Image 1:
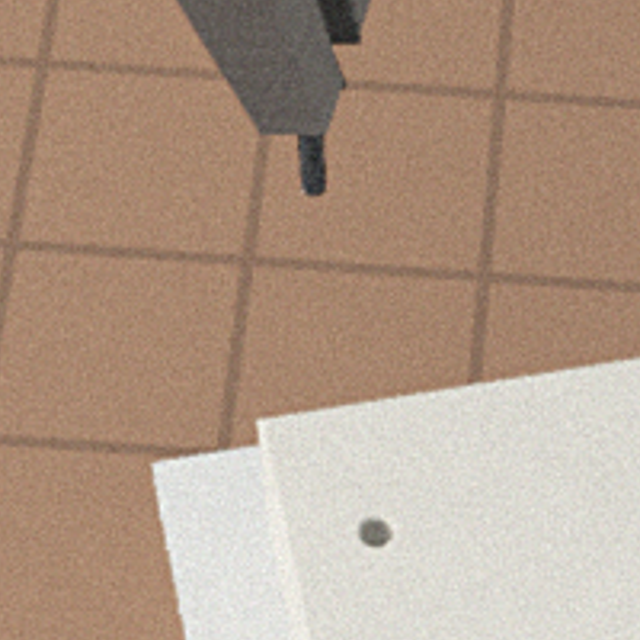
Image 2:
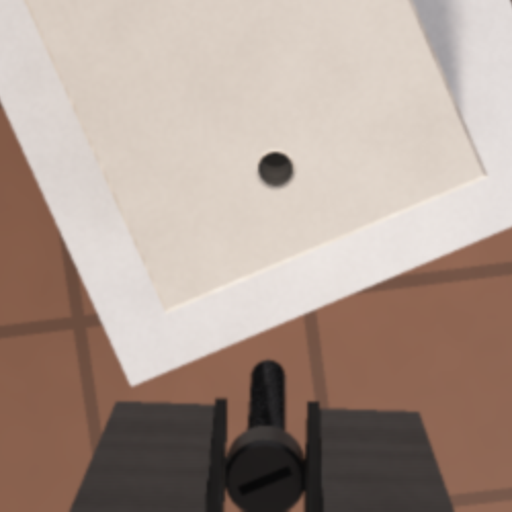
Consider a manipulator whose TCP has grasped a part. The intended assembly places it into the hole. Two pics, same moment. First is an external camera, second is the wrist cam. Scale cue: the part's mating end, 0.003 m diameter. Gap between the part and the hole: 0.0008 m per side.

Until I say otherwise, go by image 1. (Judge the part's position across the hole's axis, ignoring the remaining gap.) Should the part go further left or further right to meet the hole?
right

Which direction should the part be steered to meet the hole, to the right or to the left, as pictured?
It should be steered to the right.

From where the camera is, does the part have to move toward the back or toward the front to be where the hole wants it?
front

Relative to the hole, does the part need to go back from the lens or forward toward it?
Forward toward the lens, 2 mm.

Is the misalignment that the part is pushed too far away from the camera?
Yes
